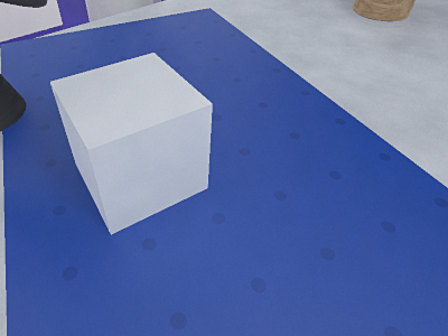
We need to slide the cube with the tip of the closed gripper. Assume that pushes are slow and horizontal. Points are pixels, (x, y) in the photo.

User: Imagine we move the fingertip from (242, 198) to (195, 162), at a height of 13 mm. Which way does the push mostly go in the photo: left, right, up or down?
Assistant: left

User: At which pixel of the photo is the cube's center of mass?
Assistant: (133, 138)

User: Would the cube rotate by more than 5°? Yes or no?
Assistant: Yes
